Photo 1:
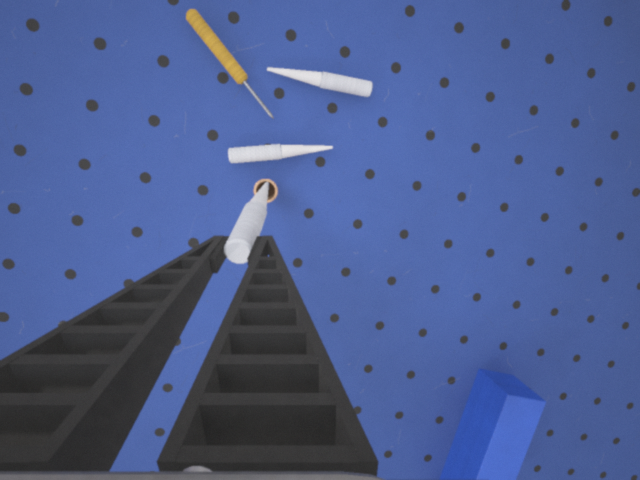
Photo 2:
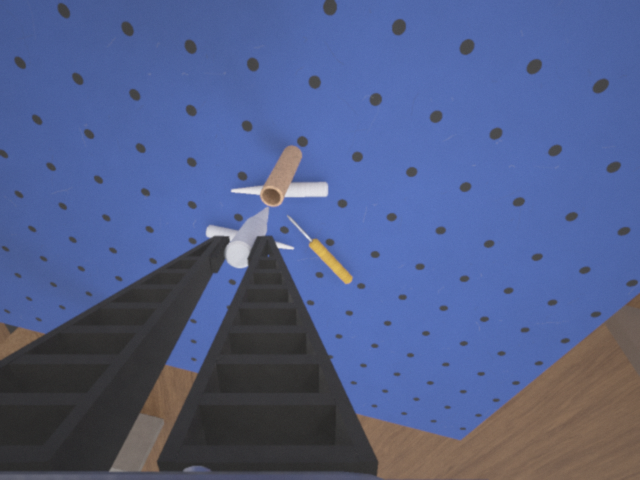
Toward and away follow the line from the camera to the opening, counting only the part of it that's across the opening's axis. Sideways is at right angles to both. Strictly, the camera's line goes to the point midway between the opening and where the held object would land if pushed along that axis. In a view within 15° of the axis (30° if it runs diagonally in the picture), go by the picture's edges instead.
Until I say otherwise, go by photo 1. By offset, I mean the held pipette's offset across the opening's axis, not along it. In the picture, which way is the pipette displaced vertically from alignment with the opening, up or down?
Up
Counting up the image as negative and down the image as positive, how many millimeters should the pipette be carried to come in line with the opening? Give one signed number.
+5 mm
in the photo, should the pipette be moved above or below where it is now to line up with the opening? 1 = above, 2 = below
2
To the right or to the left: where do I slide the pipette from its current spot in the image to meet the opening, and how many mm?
To the left, 1 mm
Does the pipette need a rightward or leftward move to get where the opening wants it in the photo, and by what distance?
Leftward, 1 mm
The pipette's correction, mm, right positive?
-1 mm
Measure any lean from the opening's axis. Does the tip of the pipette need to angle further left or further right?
Further left
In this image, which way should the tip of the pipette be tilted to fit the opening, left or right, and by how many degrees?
Left, 8 degrees
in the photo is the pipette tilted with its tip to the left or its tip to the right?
right
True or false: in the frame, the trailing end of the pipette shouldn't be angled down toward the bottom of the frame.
True
